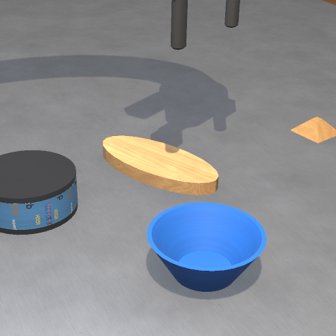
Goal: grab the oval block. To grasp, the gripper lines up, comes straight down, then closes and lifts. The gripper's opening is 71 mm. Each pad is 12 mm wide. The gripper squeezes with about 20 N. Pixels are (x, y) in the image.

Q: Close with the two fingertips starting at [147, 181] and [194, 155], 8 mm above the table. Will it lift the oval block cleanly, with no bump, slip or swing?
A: Yes.
